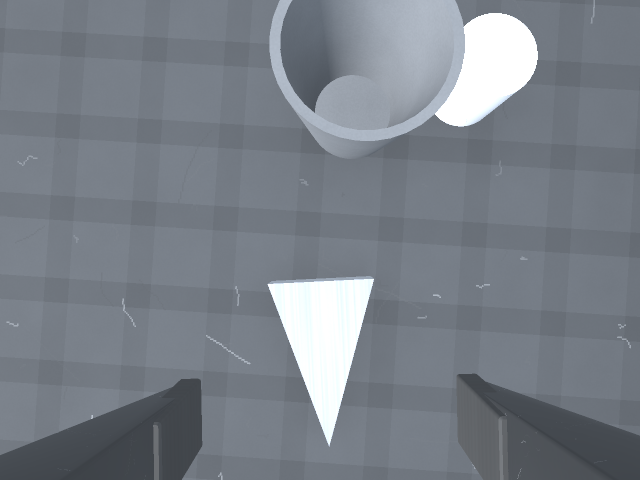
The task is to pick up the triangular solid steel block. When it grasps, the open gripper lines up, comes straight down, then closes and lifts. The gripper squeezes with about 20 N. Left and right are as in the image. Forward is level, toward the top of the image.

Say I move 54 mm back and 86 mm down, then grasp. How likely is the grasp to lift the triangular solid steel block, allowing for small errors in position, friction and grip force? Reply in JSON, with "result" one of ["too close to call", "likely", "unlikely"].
{"result": "too close to call"}

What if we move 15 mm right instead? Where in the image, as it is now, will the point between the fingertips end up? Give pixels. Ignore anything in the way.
[381, 410]

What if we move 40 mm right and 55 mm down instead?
[425, 358]

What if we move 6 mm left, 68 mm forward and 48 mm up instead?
[297, 116]
